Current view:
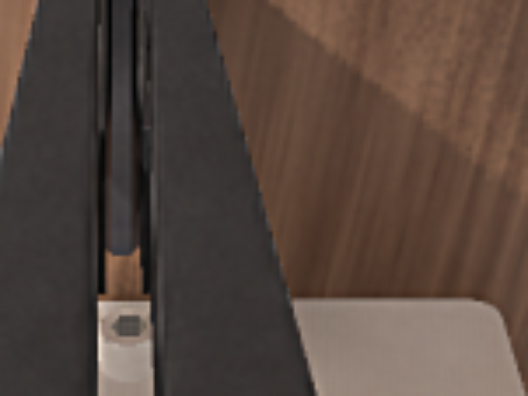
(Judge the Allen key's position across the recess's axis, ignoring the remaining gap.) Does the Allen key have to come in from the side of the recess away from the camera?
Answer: Yes
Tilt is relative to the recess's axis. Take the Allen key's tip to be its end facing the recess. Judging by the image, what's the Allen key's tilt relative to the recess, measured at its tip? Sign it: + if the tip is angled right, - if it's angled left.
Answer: -2°
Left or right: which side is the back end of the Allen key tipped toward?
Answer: Right
